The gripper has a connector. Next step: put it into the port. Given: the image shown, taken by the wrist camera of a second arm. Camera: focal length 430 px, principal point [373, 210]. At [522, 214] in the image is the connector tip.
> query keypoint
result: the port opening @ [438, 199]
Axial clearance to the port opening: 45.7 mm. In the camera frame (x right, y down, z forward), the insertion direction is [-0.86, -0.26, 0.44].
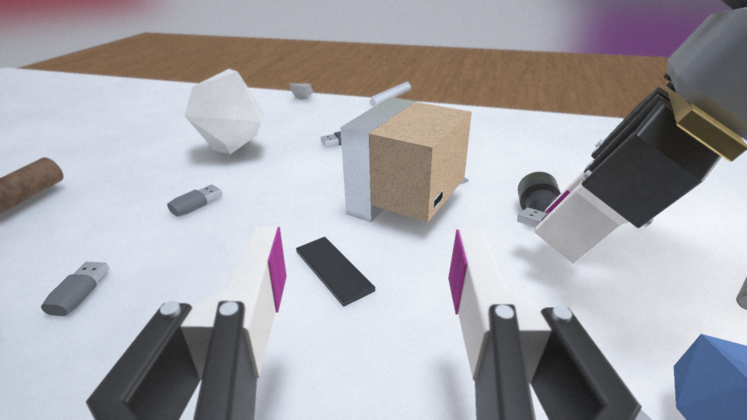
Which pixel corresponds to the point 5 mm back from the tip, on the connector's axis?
[531, 217]
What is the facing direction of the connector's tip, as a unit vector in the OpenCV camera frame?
[-0.75, -0.29, 0.59]
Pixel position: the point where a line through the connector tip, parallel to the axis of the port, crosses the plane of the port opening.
[440, 192]
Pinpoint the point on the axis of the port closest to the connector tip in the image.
[519, 221]
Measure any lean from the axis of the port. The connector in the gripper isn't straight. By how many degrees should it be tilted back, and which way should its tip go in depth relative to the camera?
11°, tip toward the camera
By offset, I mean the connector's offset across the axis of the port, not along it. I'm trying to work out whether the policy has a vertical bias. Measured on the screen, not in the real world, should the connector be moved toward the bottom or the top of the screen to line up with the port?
Bottom
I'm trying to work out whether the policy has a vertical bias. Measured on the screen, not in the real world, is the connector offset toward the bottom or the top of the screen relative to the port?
Top
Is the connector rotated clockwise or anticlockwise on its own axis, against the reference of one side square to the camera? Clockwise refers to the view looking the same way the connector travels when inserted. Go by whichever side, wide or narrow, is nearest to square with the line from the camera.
Anticlockwise
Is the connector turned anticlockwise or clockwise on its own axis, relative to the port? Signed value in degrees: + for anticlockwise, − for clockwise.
-9
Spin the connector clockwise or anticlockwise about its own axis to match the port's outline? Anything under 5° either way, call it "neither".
Anticlockwise
